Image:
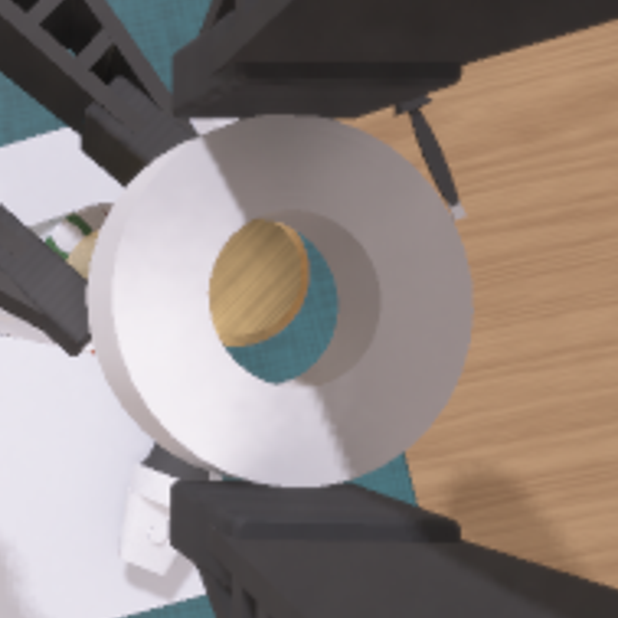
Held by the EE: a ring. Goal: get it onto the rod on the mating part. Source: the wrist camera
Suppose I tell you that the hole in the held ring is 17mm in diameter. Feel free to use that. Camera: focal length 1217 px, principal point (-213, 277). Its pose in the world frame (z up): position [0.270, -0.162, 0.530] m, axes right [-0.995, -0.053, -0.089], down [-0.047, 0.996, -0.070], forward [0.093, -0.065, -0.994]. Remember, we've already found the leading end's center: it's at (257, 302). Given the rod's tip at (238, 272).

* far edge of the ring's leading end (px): (424, 300)
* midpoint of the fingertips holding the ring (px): (264, 299)
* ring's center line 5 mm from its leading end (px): (281, 300)
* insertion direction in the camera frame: [0.03, 0.01, 1.00]
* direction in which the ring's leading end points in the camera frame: [-0.08, 0.07, 0.99]
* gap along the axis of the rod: 5 mm
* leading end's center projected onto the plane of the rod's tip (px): (242, 302)

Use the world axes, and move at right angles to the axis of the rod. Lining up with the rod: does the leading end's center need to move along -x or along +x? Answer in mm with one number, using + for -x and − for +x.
0

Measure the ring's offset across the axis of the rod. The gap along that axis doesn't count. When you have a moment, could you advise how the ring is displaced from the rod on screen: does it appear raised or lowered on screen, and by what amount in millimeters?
Lowered, 3 mm

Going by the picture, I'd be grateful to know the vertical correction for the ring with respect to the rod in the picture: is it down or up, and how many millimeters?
Up, 3 mm

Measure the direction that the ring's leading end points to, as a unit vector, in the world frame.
[0.17, 0.01, -0.99]

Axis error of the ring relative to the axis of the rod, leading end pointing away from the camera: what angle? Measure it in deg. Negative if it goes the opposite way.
-7

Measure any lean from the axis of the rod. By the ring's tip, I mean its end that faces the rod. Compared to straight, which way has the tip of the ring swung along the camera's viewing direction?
Toward the camera

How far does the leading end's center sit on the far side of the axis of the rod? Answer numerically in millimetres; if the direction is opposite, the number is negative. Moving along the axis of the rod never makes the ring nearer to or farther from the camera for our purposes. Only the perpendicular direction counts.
0

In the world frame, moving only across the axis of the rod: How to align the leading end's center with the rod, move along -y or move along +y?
-y
